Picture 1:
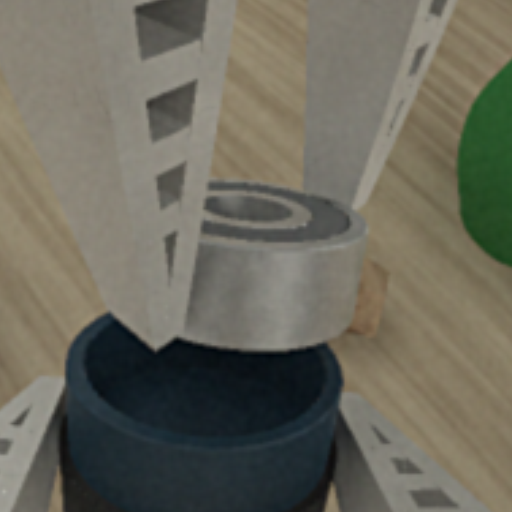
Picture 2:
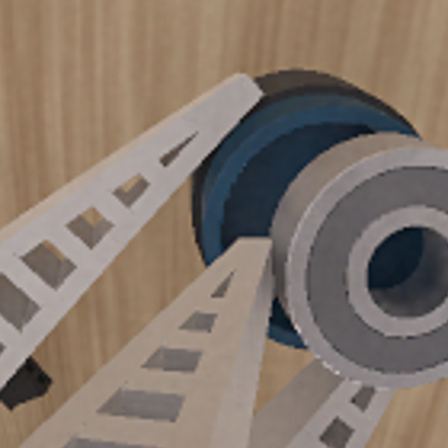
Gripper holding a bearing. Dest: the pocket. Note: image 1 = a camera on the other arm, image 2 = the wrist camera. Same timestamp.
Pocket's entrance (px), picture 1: [205, 358]
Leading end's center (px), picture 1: [236, 294]
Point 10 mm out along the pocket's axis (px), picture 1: [211, 295]
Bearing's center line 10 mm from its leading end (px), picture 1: [244, 225]
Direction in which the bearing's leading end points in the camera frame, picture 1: [-0.07, 0.92, 0.39]
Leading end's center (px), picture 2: [382, 248]
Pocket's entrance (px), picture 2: [333, 234]
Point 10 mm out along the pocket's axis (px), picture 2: [346, 254]
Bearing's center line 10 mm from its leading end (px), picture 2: [406, 267]
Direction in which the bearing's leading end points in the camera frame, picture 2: [-0.31, -0.12, 0.94]
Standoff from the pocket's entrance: 8.2 mm
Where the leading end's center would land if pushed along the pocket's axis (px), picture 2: [369, 231]
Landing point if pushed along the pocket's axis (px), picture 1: [231, 345]
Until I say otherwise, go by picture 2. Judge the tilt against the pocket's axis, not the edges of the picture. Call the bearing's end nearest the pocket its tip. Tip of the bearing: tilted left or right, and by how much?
Left by 4°
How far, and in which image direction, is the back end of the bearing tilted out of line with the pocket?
4° to the right
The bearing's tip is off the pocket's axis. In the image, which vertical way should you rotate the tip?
Up
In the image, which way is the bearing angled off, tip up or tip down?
Tip down
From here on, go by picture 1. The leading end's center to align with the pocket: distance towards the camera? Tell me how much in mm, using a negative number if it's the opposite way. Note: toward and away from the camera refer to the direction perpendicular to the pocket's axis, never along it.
+4.3
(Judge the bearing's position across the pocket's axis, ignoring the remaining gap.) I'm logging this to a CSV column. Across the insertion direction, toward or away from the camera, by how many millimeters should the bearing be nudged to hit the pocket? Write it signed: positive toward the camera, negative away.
4.3
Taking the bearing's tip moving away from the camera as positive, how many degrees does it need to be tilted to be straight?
5°
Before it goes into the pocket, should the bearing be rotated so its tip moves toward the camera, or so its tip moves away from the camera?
It should be rotated so its tip moves away from the camera.
